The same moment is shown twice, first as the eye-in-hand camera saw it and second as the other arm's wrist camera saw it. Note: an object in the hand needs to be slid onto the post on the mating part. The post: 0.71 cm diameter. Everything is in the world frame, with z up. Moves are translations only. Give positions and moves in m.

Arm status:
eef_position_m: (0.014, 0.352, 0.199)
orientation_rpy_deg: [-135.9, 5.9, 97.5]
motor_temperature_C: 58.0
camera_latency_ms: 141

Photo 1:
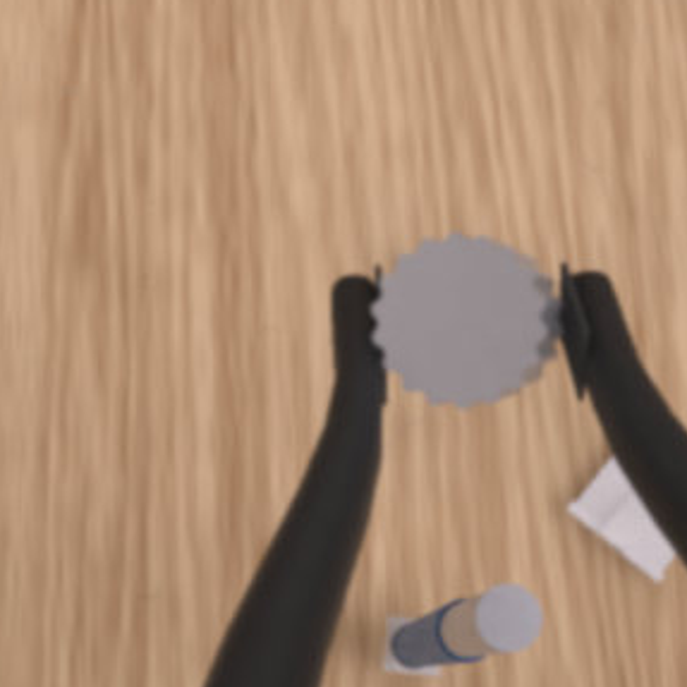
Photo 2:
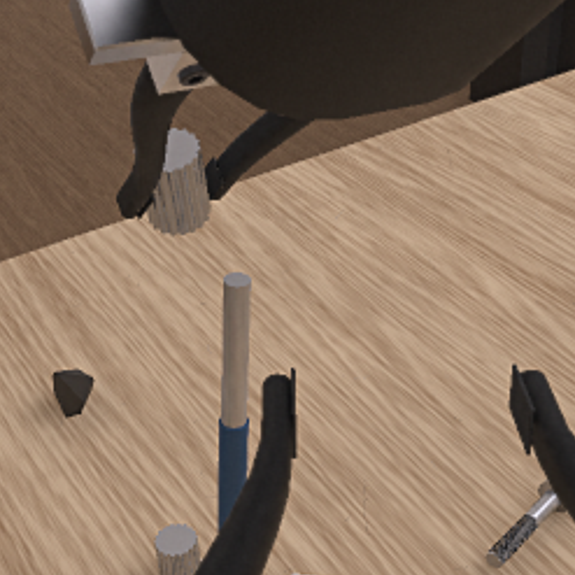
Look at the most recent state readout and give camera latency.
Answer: 141 ms
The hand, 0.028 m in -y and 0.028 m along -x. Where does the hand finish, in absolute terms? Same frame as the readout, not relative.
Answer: (-0.014, 0.324, 0.199)
